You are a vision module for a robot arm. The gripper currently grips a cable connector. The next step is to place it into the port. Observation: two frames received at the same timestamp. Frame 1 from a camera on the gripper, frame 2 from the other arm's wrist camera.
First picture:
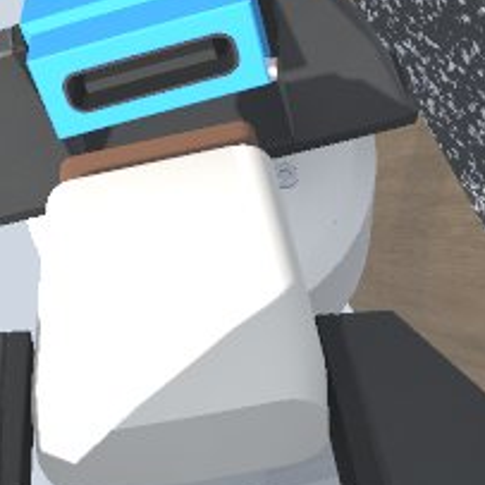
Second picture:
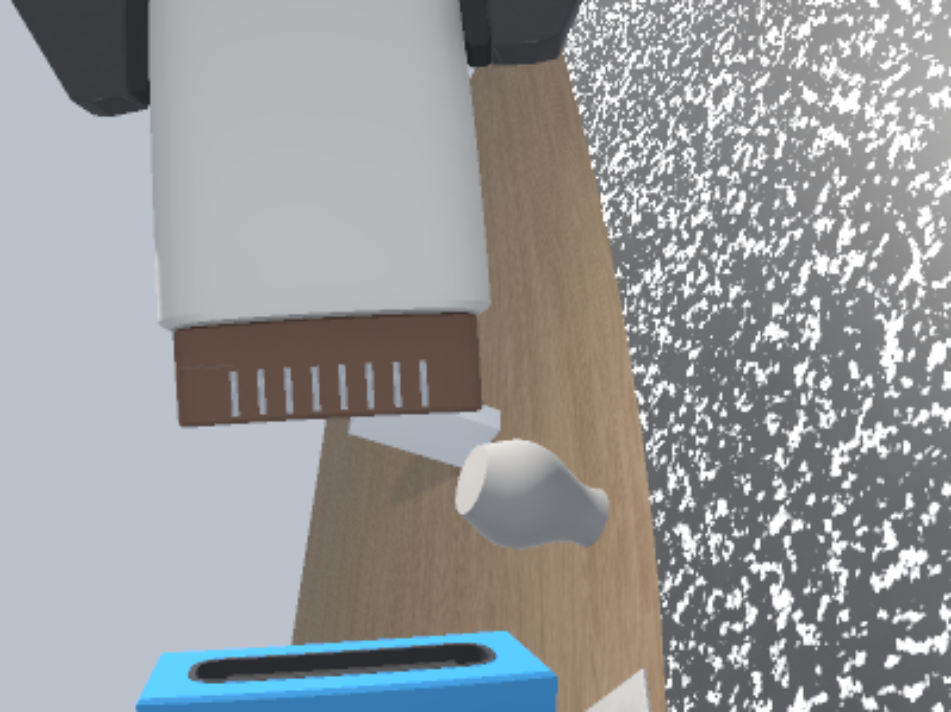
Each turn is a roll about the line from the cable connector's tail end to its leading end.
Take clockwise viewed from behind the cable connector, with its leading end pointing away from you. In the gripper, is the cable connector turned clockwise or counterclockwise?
Counterclockwise

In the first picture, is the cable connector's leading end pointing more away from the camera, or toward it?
Away
